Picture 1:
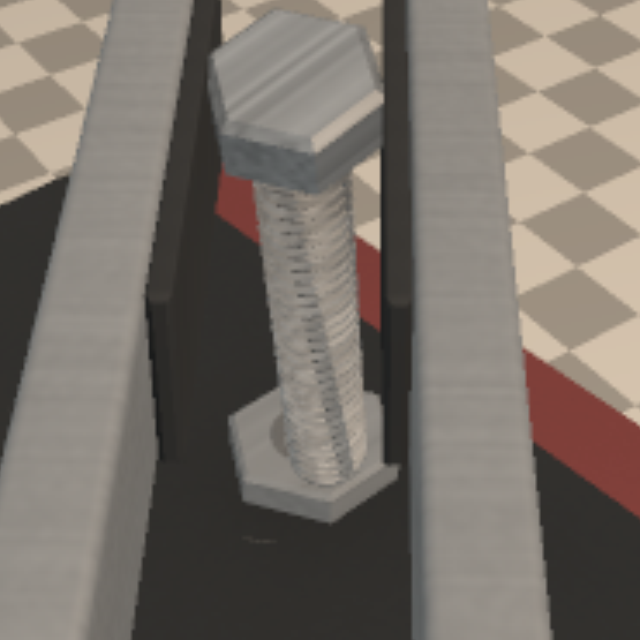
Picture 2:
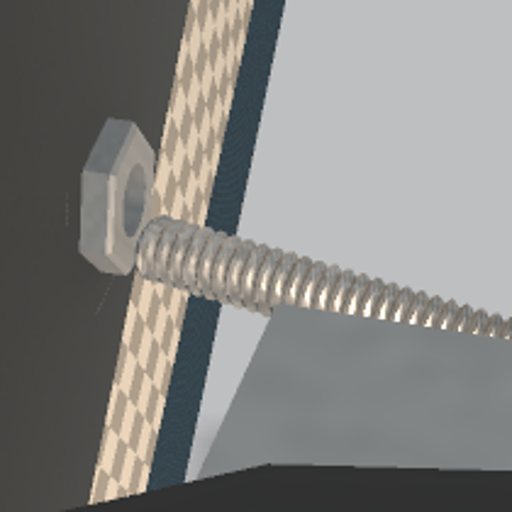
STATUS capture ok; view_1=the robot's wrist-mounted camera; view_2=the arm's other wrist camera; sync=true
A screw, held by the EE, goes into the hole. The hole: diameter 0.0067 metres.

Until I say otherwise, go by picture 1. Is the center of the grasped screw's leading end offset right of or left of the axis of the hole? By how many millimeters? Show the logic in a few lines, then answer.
Tip at [327, 451], hole at [312, 432]
Gap along the axis ≈ 3.0 mm
Pushed straight in, it lands at [327, 481]
Its miss has a component of 14.2 px right
Scale that way ≈ 13.08 px/mm
Offset = 14.2 / 13.08 = 1.1 mm
Answer: 1.1 mm right
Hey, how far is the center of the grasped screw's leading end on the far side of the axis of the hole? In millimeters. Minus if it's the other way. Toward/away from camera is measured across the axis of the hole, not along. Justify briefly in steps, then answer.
Picture 1: tip at [327, 451], hole at [312, 432]
Picture 2: tip at [153, 246], hole at [134, 200]
Let g be the gap along the axis, d the offset away from picture 1's camera, and s the offset to the right in picture 1
s ≈ 1.1 mm
In picture 1 it looks -1.4 mm out along the axis: 0.72 g + 0.7 d = -1.4
In picture 2 it looks 2.0 mm out along the axis: 0.96 g + 0.22 d + 0.15 s = 2.0
Solving: g = 3.1 mm, d = -5.2 mm
Answer: -5.2
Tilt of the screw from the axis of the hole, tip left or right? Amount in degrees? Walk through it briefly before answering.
Tip at [327, 451]
30 mm back along its center line: [306, 219]
If it were straight, that would be at [325, 114]
The difference has a component of 19.6 px left
At about 15.88 px/mm, that's 19.6 / 15.88 = 1.2 mm
Its rear end leans asin(1.2 / 30) = 2° that way, so its tip points right
Answer: 2° right
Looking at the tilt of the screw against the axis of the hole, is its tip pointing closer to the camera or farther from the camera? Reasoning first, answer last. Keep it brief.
If it were straight, the screw would be seen about 45° from end-on
It's seen about 27° from end-on
Its rear end leans 45 - 27 = 18° closer to the camera, so its tip points farther from the camera
Answer: farther
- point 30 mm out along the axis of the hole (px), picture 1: [308, 110]
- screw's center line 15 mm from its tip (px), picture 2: [312, 294]
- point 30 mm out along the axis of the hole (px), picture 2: [472, 247]
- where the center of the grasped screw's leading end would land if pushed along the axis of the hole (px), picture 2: [117, 241]
